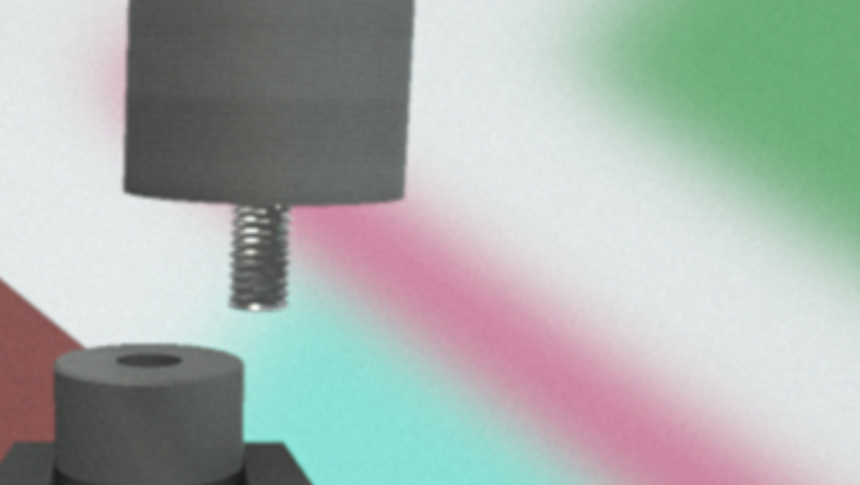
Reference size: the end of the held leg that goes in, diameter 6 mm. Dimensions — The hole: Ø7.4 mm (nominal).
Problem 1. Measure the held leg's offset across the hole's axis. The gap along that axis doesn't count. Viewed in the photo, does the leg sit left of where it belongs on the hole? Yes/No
No
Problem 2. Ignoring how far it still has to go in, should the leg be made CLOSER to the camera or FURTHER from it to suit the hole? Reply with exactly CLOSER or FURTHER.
FURTHER
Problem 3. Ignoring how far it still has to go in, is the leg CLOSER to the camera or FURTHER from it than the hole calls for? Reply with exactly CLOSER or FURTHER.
CLOSER
